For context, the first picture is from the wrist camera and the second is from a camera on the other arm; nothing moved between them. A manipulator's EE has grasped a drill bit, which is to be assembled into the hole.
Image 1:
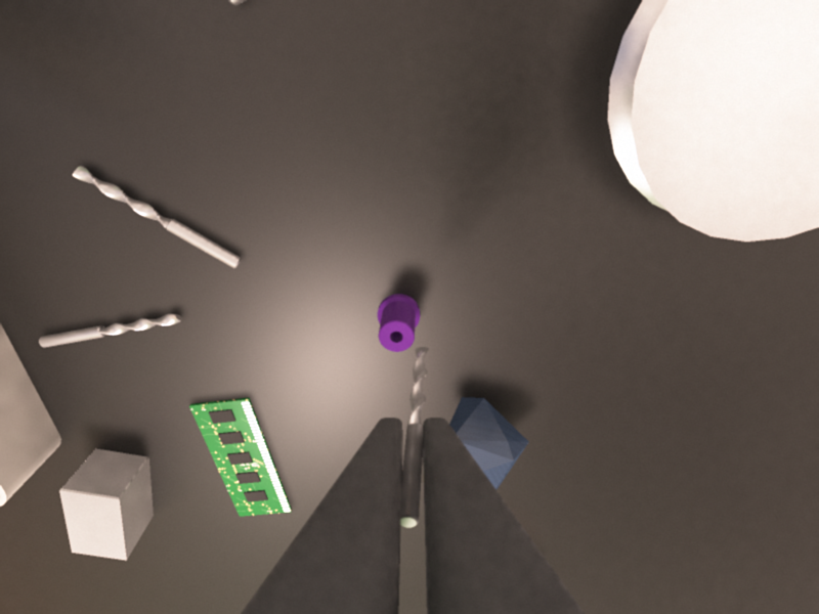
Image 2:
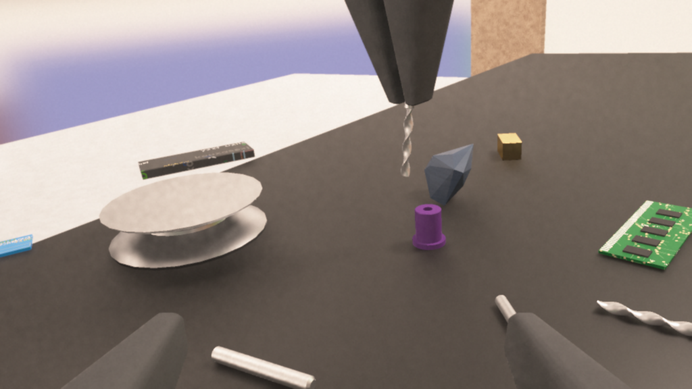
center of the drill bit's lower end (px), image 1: [421, 349]
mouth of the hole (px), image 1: [396, 337]
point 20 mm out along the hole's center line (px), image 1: [393, 364]
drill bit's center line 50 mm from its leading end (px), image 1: [412, 463]
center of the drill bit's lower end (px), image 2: [404, 175]
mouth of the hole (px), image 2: [427, 208]
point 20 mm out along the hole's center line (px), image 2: [426, 175]
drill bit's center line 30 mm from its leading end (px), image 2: [408, 121]
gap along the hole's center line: 19.2 mm
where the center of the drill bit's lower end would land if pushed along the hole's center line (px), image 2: [406, 207]
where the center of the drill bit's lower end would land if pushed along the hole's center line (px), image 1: [422, 323]

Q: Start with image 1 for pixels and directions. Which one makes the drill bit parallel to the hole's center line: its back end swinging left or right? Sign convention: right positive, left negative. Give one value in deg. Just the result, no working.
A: 2

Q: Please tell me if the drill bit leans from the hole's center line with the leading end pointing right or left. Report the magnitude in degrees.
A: right, 2°

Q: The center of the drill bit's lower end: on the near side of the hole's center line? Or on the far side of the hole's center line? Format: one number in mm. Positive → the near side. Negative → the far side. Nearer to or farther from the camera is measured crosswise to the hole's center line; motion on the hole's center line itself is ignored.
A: 6.9

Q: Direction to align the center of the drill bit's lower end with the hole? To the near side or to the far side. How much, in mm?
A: far side, 6.9 mm

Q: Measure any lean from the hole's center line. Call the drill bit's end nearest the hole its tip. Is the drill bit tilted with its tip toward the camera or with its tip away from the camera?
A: It's tilted 6° with its tip toward the camera.

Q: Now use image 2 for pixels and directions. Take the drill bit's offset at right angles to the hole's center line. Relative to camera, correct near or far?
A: Near

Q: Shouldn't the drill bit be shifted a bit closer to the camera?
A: Yes
